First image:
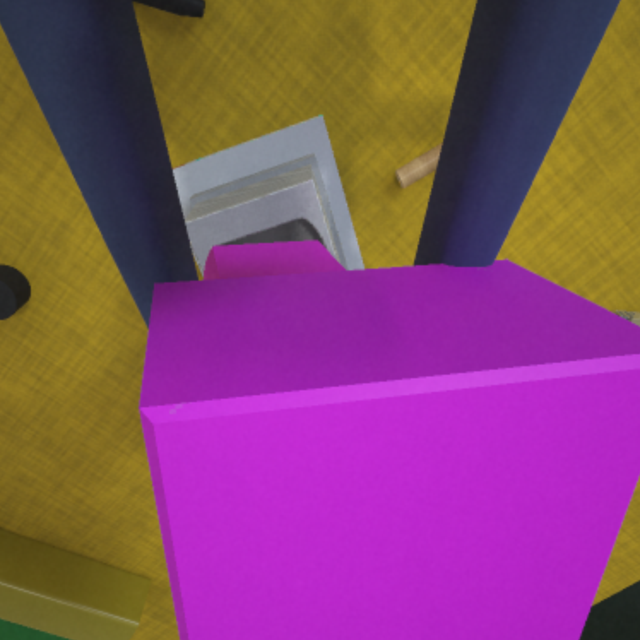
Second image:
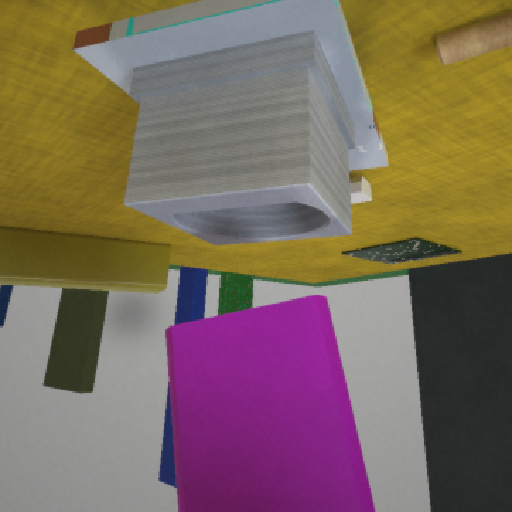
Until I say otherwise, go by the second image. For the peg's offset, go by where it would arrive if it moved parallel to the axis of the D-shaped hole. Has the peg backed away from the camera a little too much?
No
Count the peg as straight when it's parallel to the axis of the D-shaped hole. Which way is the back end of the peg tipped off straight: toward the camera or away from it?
The back end is tipped toward the camera.
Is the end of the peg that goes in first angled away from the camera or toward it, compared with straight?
away
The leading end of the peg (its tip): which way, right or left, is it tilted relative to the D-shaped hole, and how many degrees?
Left, 11°
